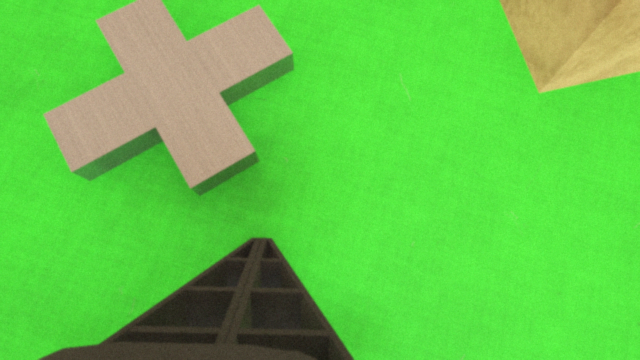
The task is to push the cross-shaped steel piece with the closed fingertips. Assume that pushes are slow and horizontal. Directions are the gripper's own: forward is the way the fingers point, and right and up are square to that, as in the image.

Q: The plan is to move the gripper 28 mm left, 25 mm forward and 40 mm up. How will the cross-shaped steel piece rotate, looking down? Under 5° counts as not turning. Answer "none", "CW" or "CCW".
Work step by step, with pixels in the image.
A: The push goes from (262, 254) to (202, 137).
In the image, it goes mostly up.
The center of mass is at (177, 90).
The push's line passes through the center of mass.
Pushing up, through the center of mass, slides it with almost no turn.
Answer: none
